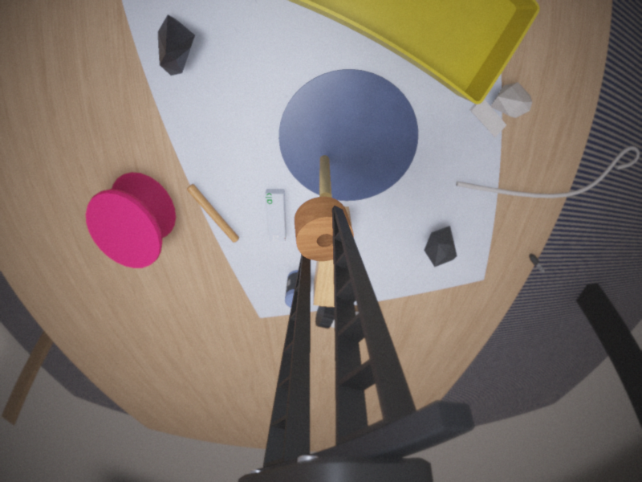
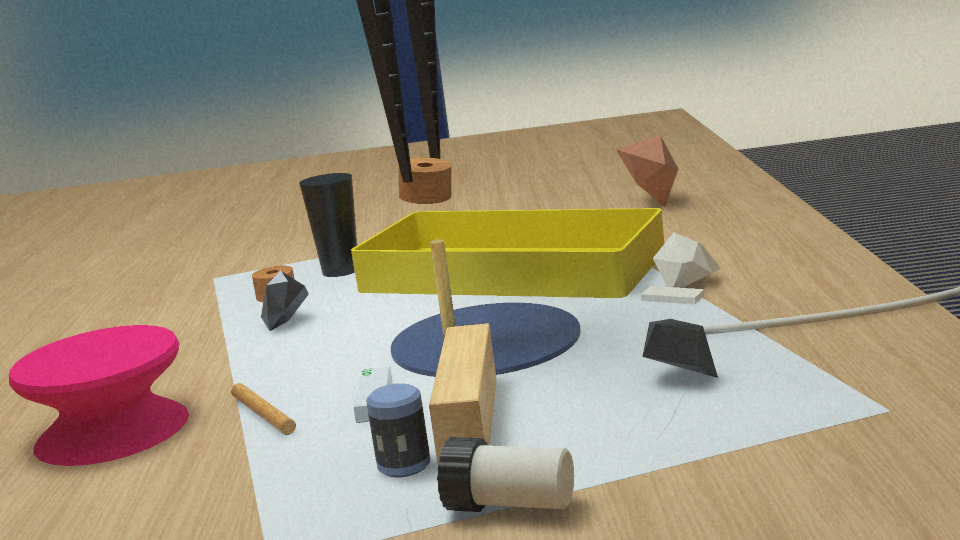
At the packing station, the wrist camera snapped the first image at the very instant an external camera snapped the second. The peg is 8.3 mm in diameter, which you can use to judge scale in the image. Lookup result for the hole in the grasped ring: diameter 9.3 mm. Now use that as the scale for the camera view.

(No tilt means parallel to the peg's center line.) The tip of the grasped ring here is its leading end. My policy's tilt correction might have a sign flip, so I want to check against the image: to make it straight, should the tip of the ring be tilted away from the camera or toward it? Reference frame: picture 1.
The tip should be tilted away from the camera.

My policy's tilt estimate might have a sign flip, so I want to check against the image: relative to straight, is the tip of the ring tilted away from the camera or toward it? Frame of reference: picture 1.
The tip is tilted toward the camera.

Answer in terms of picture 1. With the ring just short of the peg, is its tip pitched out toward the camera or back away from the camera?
Out toward the camera

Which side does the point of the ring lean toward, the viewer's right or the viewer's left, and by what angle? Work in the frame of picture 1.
The viewer's left, 7°

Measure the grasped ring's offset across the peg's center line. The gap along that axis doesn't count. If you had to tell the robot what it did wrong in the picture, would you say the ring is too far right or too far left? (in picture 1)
I'd say it's too far left.

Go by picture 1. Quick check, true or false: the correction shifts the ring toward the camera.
False

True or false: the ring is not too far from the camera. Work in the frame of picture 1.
True

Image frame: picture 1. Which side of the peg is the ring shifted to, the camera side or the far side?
The camera side, 1.6 mm.
